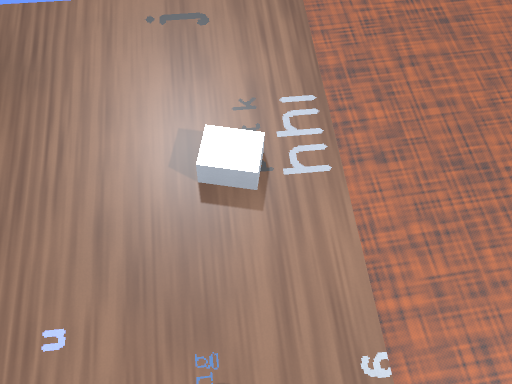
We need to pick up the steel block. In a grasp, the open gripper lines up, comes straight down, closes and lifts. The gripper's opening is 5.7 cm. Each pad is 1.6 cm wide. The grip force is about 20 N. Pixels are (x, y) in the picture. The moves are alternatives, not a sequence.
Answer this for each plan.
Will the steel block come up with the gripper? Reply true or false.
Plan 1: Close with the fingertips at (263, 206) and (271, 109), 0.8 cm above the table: true
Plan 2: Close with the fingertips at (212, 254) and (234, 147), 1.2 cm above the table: false
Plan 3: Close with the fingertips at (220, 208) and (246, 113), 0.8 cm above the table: true
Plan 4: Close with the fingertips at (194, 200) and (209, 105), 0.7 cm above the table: true
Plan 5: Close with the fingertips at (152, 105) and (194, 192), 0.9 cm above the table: false
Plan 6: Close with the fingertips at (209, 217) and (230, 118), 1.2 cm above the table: true
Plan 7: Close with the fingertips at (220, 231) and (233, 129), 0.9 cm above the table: true
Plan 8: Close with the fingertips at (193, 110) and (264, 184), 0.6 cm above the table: true
